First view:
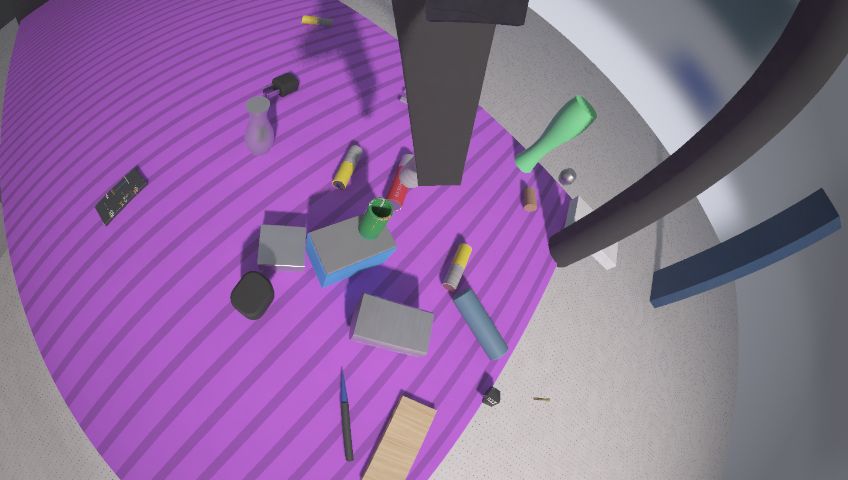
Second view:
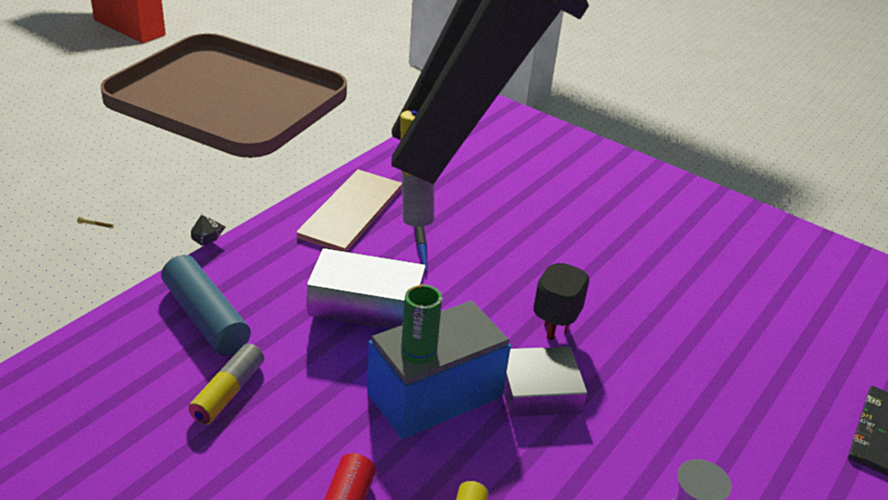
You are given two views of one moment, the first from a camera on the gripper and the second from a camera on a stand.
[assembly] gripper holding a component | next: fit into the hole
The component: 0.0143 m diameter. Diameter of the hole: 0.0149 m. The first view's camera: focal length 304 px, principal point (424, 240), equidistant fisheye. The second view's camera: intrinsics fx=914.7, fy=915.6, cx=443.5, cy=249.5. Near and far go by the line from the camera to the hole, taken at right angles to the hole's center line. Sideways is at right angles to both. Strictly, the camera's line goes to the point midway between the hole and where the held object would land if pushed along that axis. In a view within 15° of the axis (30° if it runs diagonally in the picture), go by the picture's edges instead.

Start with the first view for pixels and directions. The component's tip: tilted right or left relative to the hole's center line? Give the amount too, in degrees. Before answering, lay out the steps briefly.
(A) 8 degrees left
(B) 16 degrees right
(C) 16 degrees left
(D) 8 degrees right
Tip at (409, 177)
10 mm back along its center line: (417, 170)
If it were straight, that would be at (416, 167)
The difference has a component of 2.5 px right
At about 1.78 px/mm, that's 2.5 / 1.78 = 1.4 mm
Its upper end leans asin(1.4 / 10) = 8° that way, so its tip points left
So: A
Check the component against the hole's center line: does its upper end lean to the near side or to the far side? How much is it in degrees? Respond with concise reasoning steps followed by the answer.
If it were straight, the component would be seen about 40° from end-on
It's seen about 32° from end-on
Its upper end leans 40 - 32 = 8° to the near side, so its tip points to the far side
So: Near side, 8 degrees
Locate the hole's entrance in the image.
(381, 208)
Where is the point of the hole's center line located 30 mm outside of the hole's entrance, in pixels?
(394, 186)
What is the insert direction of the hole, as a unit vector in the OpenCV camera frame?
[-0.39, 0.37, 0.84]
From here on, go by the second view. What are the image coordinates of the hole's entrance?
(423, 296)
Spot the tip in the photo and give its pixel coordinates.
(418, 220)
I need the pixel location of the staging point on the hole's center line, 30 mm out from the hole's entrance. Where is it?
(427, 246)
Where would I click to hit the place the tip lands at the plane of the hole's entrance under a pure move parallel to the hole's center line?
(413, 294)
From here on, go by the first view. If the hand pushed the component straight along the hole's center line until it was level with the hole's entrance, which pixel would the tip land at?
(388, 210)
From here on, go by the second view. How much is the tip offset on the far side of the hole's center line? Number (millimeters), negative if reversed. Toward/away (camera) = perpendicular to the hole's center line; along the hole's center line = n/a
0.6
